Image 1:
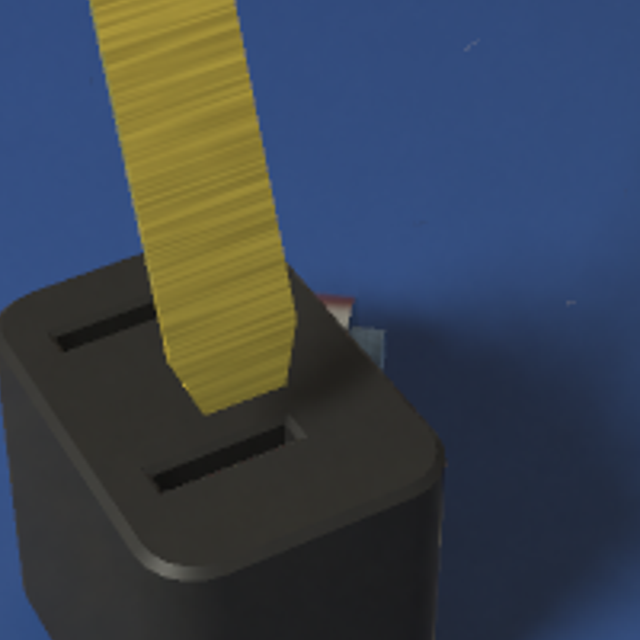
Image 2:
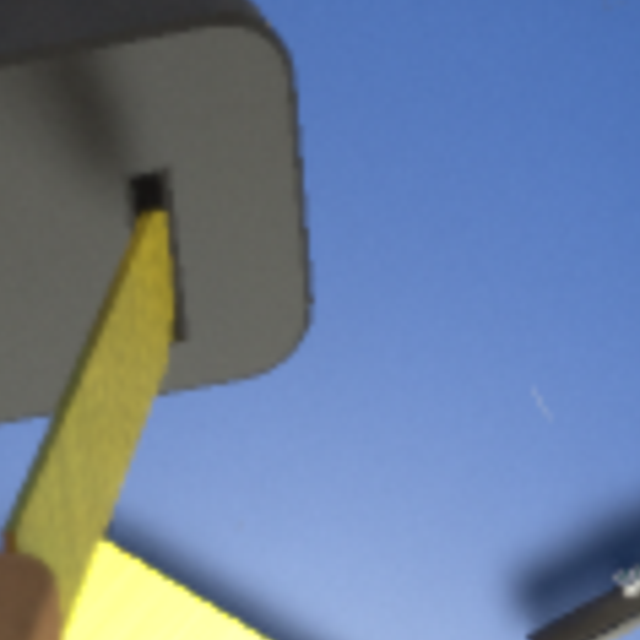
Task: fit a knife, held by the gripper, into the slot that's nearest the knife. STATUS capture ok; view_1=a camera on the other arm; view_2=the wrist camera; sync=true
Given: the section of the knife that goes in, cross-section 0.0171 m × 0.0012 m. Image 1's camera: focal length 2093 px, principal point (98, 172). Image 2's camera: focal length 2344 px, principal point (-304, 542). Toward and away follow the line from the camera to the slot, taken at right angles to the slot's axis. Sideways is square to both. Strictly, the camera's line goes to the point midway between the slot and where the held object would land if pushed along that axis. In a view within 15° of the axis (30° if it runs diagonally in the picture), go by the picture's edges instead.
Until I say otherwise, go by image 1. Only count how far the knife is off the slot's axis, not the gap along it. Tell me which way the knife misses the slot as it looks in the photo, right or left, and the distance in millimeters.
Right, 3 millimeters
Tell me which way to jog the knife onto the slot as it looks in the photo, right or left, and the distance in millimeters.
Left, 3 millimeters
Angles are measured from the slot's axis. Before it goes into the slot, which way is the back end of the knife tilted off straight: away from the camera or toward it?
The back end is tilted 17.9° away from the camera.
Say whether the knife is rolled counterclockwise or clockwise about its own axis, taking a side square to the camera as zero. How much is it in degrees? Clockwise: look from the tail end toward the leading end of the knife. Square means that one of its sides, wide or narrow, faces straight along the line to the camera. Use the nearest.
20.4° counterclockwise
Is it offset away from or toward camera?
Away
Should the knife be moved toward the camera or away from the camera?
toward the camera
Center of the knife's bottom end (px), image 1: (244, 399)
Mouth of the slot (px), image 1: (224, 452)
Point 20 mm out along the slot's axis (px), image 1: (221, 334)
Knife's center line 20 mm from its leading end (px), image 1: (214, 251)
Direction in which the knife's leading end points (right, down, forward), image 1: [0.21, 0.92, 0.33]
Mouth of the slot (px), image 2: (156, 258)
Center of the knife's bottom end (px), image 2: (166, 259)
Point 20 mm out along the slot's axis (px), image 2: (192, 330)
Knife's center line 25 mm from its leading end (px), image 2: (123, 366)
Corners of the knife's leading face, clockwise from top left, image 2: (159, 210), (165, 210), (173, 308), (168, 308)
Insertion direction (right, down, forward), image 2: [-0.01, -0.47, 0.88]
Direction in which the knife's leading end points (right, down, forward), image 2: [0.33, -0.51, 0.80]
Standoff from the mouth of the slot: 0.8 cm
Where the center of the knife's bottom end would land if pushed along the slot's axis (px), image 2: (152, 233)
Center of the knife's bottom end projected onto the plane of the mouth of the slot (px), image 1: (245, 444)
